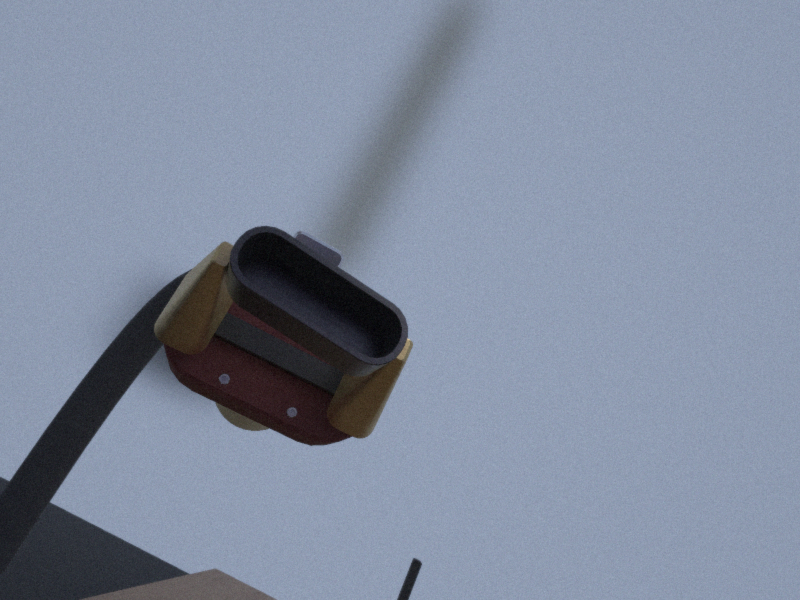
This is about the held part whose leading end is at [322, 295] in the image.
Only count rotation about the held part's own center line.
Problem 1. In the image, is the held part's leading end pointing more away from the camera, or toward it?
Toward

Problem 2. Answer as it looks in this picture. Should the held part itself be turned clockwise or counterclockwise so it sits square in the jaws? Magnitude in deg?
Counterclockwise, 5 degrees
